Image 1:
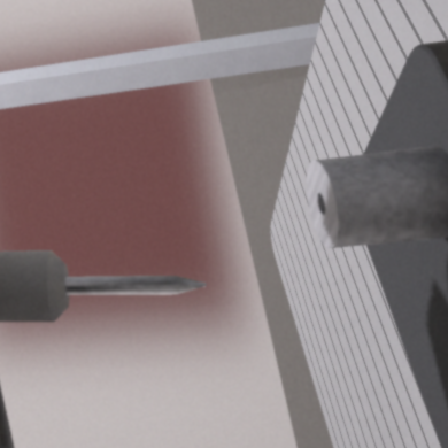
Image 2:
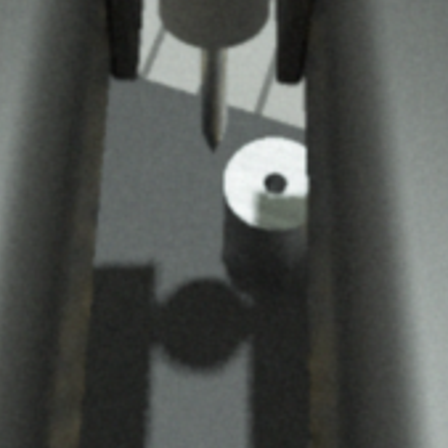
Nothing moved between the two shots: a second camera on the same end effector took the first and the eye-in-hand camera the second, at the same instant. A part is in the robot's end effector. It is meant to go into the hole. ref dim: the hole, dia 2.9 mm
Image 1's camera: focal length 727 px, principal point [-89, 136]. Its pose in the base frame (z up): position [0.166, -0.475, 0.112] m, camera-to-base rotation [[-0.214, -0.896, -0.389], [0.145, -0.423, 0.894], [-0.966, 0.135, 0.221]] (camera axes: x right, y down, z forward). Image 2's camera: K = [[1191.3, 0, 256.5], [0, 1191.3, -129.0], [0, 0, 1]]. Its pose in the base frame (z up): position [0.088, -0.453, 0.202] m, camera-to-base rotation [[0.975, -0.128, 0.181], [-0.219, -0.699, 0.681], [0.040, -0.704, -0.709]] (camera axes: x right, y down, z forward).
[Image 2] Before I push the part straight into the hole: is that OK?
No. Tilt the part's tail end 6.5 degrees towards the camera, pivoting on its leading end. Shift the part 7 mm right and 6 mm away from the camera. Then slide it straight in.
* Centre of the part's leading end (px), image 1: [206, 284]
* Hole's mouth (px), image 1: [321, 203]
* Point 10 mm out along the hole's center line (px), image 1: [238, 212]
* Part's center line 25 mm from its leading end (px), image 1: [19, 286]
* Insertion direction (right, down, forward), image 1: [0.97, -0.13, -0.22]
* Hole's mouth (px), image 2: [275, 183]
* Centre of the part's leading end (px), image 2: [213, 152]
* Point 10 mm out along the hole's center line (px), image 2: [280, 134]
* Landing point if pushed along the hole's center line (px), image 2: [211, 227]
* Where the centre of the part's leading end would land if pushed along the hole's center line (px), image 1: [332, 273]
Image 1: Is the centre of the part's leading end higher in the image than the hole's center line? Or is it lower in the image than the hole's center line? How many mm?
Lower, 9 mm
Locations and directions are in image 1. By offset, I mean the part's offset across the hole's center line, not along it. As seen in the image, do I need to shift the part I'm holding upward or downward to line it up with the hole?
upward
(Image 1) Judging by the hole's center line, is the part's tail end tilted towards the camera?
No
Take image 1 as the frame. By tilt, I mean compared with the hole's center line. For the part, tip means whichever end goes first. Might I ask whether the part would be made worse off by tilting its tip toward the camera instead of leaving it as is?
Yes
